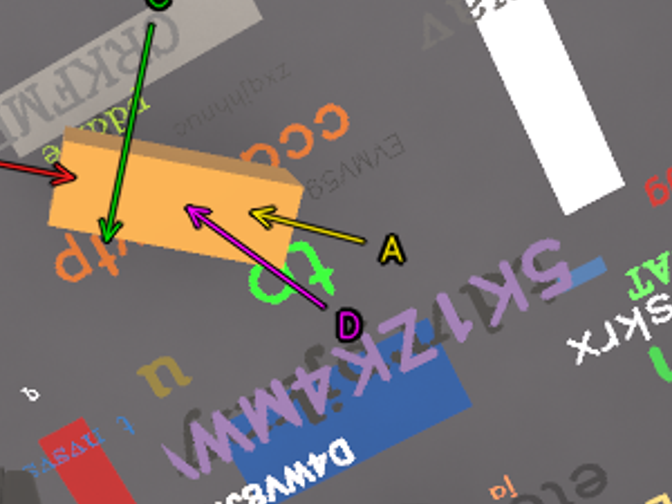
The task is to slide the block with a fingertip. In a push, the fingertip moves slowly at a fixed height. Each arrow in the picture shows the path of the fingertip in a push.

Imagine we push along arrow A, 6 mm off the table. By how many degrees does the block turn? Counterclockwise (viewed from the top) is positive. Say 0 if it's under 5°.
0
